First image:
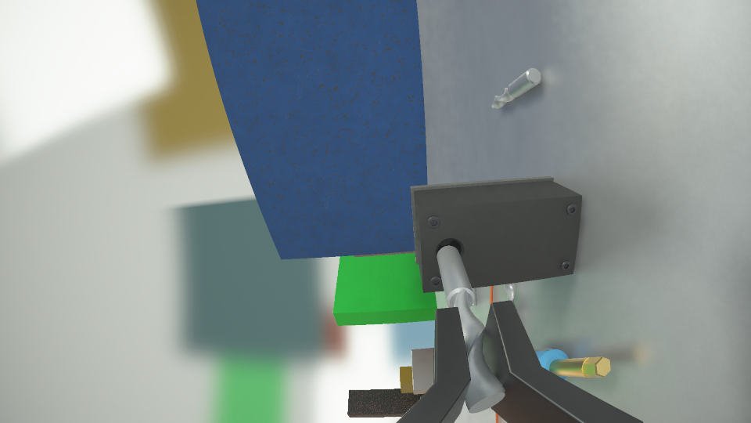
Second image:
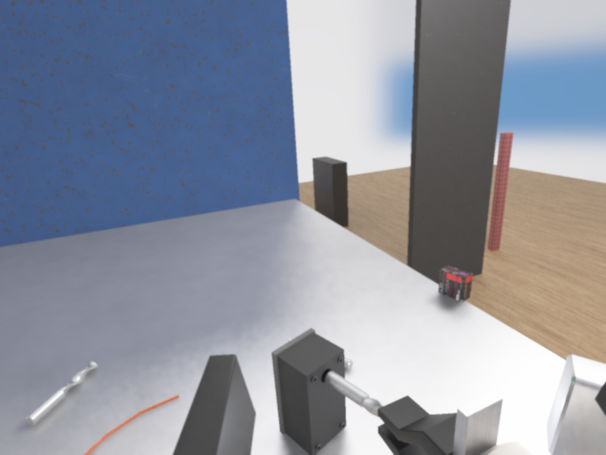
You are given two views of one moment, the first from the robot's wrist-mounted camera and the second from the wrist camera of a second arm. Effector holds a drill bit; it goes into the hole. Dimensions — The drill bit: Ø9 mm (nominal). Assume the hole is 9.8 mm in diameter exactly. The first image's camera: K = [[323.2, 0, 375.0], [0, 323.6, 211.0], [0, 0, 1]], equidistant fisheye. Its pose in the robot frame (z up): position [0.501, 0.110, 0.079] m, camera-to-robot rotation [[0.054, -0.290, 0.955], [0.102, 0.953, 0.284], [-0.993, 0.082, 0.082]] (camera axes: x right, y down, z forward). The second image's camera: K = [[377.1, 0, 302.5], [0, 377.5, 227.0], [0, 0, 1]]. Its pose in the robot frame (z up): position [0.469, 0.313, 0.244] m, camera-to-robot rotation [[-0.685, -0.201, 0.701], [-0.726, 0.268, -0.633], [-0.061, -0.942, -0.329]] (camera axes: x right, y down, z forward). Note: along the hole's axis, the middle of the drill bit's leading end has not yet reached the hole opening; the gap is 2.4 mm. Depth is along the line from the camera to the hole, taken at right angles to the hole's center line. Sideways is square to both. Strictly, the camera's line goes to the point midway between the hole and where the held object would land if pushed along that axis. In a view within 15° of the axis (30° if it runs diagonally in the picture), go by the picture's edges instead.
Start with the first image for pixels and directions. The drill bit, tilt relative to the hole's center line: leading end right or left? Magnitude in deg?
right, 2 degrees
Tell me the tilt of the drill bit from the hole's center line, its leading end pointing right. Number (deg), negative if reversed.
2
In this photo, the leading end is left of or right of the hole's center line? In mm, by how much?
left, 1.2 mm
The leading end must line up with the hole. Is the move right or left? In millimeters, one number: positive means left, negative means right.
-1.2
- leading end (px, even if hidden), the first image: [447, 255]
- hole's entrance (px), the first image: [450, 251]
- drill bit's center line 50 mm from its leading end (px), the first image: [470, 338]
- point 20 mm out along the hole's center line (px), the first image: [458, 275]
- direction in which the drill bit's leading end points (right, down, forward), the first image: [0.07, -0.32, 0.95]
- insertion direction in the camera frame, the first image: [0.05, -0.29, 0.96]
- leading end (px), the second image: [328, 376]
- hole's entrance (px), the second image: [326, 376]
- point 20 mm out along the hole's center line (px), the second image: [349, 391]
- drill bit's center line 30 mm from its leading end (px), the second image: [363, 399]
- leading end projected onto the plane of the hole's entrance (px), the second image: [326, 375]
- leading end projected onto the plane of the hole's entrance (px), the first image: [447, 252]
